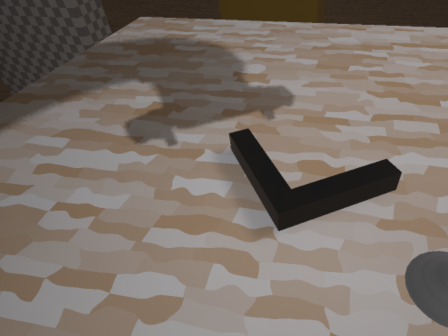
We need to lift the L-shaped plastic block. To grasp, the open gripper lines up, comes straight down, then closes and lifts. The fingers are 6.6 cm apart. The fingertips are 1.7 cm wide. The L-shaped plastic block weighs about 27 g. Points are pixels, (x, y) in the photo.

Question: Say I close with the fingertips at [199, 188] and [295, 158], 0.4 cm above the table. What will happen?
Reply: It's held firmly, and lifts cleanly.
